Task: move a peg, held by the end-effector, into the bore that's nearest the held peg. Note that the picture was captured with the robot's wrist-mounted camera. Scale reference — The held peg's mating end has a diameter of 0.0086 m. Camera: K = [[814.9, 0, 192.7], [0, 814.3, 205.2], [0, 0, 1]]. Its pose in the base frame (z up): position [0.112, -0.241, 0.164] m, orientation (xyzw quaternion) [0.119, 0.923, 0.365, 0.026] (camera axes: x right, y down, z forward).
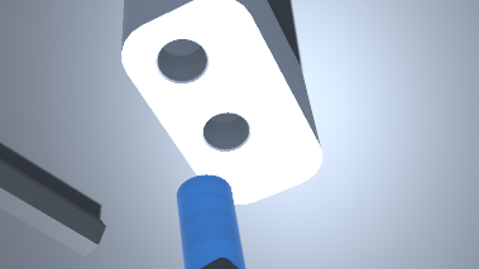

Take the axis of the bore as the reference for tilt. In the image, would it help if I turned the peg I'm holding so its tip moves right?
Yes
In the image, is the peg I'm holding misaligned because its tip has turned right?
No
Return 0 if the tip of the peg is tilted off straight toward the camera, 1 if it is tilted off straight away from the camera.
0
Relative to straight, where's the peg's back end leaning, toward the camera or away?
It's leaning away from the camera.
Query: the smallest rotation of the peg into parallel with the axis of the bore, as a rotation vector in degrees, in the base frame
[3, 2, 0]
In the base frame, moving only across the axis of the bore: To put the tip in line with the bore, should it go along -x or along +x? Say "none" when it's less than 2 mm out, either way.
+x
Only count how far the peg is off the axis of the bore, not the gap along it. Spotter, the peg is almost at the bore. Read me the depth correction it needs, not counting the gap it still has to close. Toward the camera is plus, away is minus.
-1.8 mm
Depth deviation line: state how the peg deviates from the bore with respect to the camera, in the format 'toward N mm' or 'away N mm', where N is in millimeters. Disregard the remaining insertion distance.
toward 1.8 mm
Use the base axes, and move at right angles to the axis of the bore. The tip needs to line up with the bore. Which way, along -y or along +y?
+y
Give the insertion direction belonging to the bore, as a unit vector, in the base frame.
[0.00, 0.00, -1.00]
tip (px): (204,195)
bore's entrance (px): (182,61)
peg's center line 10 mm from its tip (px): (211,242)
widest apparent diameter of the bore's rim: 50 px
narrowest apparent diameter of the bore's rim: 42 px
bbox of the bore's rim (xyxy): [157, 40, 207, 82]
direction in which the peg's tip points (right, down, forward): [-0.09, -0.71, 0.70]
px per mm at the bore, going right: 5.2
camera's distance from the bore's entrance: 15.9 cm
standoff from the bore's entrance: 40.5 mm
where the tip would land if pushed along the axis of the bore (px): (193,52)
